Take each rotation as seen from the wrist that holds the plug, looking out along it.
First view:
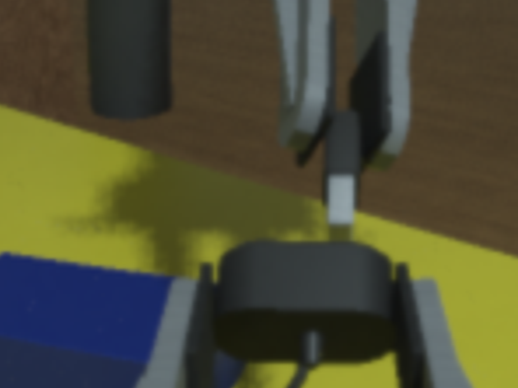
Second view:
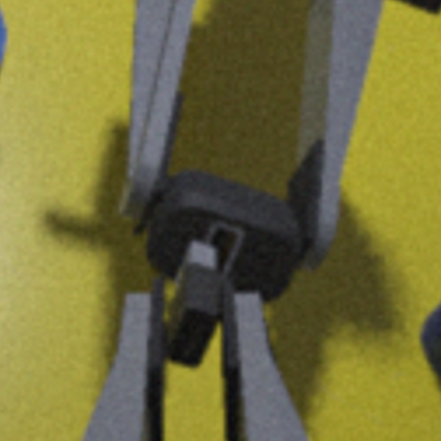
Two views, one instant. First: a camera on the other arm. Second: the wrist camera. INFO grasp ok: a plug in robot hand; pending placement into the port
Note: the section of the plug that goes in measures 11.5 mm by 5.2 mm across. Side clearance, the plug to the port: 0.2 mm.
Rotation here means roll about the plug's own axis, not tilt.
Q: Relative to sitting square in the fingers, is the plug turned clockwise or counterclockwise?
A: clockwise

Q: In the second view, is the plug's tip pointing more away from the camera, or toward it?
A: away

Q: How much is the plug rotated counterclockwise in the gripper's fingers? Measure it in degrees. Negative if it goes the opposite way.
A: -20.5
